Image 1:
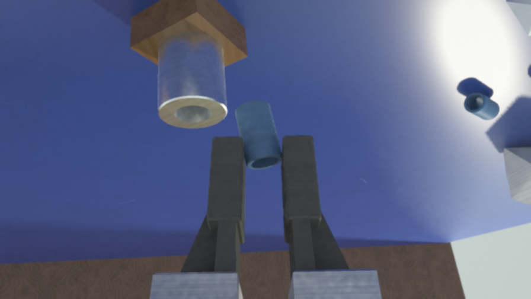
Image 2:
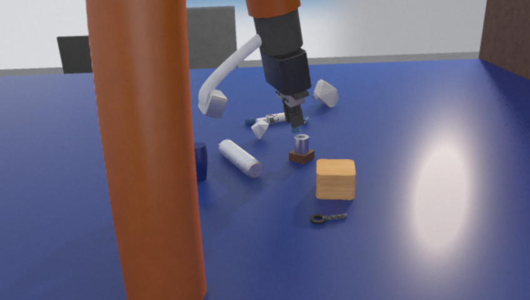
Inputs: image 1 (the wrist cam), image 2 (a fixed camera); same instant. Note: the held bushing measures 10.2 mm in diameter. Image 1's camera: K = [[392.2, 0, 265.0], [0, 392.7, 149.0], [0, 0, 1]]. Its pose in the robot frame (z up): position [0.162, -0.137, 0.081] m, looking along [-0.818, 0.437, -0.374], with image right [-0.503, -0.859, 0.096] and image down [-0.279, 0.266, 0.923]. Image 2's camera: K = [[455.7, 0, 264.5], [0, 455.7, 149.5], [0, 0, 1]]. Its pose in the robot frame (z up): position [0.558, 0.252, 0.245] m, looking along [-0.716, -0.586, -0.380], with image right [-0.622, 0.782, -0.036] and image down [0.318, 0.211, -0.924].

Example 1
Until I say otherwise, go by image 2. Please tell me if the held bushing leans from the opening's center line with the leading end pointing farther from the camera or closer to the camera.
Closer
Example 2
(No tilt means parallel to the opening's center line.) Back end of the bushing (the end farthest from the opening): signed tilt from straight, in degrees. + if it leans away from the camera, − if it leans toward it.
6.2°
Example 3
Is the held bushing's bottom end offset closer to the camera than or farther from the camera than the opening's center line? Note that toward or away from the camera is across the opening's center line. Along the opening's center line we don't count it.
Farther
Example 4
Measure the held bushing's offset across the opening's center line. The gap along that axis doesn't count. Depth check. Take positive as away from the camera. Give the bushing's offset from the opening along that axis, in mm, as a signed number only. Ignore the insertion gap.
+15
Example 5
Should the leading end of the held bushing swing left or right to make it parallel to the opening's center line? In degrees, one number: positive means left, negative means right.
+2.6
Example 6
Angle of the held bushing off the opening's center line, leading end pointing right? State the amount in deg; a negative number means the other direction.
+2.6
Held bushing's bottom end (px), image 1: x=252, y=109
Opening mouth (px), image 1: x=193, y=114
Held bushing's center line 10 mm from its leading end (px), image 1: x=259, y=140
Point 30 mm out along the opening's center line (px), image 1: x=196, y=216
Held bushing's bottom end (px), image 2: x=295, y=132
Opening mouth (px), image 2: x=301, y=136
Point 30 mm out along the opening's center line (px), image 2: x=301, y=115
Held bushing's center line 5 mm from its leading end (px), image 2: x=295, y=128
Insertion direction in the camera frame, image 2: [0.04, 0.92, 0.38]
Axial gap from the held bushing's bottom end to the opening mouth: 0.001 m
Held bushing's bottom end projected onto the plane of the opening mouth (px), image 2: x=295, y=132
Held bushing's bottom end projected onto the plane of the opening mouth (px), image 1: x=252, y=107
